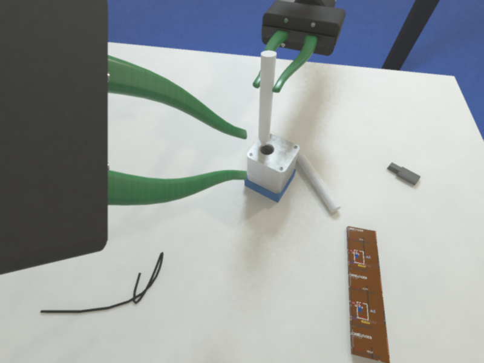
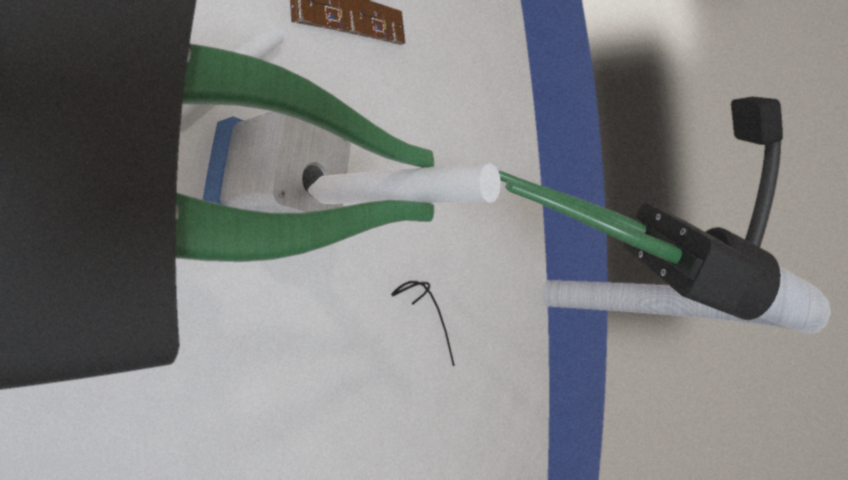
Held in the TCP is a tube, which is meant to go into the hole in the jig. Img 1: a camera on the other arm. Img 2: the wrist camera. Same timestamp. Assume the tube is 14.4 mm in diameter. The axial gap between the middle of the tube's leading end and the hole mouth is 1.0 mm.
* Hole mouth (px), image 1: (266, 149)
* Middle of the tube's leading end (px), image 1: (263, 145)
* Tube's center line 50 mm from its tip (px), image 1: (265, 111)
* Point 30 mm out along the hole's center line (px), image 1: (268, 132)
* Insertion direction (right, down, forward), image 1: [0.03, 0.55, 0.84]
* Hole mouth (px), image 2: (315, 179)
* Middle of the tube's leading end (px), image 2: (310, 190)
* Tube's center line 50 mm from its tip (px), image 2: (375, 187)
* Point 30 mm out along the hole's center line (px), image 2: (356, 174)
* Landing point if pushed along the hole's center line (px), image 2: (309, 190)
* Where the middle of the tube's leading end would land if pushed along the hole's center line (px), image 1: (263, 145)
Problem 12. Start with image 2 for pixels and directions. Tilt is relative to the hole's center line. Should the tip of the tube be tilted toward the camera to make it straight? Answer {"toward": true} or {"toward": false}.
{"toward": true}
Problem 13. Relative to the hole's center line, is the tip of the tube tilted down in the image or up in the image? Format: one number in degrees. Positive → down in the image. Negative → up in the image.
-2
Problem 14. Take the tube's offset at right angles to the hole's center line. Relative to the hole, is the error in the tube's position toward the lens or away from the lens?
Toward the lens
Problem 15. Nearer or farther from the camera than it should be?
nearer
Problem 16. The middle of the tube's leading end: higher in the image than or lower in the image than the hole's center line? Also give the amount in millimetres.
Lower, 5.4 mm
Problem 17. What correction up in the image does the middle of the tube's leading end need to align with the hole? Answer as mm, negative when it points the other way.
5.4
